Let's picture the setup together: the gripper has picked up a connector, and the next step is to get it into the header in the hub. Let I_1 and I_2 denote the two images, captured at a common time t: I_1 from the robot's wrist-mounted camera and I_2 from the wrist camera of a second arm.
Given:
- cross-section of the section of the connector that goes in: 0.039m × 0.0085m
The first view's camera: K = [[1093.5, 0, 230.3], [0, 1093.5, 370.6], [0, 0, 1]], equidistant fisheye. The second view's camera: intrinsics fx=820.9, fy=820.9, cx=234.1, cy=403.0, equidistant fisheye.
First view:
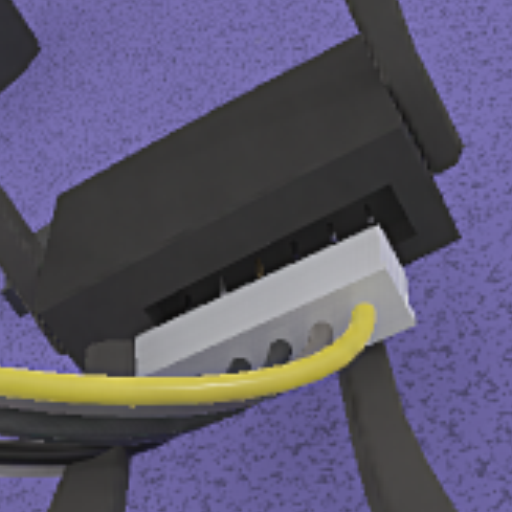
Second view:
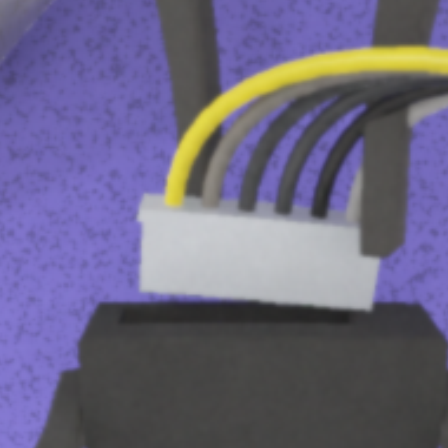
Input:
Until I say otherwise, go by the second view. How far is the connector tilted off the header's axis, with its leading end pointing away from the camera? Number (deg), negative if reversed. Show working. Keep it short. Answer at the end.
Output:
If it were straight, the connector would be seen about 74° from end-on
It's seen about 67° from end-on
Its tail end leans 74 - 67 = 7° toward the camera, so its leading end points away from the camera
Answer: 7

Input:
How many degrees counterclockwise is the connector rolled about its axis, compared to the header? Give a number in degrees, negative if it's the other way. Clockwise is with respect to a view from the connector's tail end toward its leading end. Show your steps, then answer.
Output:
Across its leading end, its midline runs from (141, 282) to (366, 301)
Matched to the header, that would run from (142, 282) to (367, 302)
So it's rolled about 1° counterclockwise
Answer: 1

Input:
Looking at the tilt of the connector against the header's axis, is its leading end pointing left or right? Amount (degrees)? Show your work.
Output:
Leading end at (255, 291)
10 mm back along its center line: (261, 236)
If it were straight, that would be at (255, 234)
The difference has a component of 5.6 px right
At about 5.98 px/mm, that's 5.6 / 5.98 = 0.9 mm
Its tail end leans asin(0.9 / 10) = 5° that way, so its leading end points left
Answer: Left, 5°

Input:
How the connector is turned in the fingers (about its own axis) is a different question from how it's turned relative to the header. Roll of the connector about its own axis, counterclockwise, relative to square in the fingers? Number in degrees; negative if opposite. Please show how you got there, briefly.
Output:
Across its leading end, its midline runs from (141, 282) to (366, 301)
Square in the fingers, that would run from (160, 263) to (360, 323)
So it's rolled about 29° counterclockwise
Answer: 29

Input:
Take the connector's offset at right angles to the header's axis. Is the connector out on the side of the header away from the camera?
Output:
Yes

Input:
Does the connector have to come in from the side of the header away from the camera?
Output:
Yes
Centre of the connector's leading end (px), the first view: (267, 305)
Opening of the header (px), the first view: (278, 271)
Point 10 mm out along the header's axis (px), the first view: (284, 308)
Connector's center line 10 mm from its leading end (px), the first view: (263, 340)
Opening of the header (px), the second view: (237, 314)
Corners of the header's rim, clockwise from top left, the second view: (124, 307), (349, 307), (356, 323), (117, 323)
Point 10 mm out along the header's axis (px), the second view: (237, 257)
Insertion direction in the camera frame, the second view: [0.00, 0.91, 0.41]
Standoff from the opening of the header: 3.5 mm
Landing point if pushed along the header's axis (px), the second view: (255, 311)
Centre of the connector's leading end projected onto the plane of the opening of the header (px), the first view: (266, 292)

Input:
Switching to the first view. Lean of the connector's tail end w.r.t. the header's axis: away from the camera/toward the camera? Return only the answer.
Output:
Toward
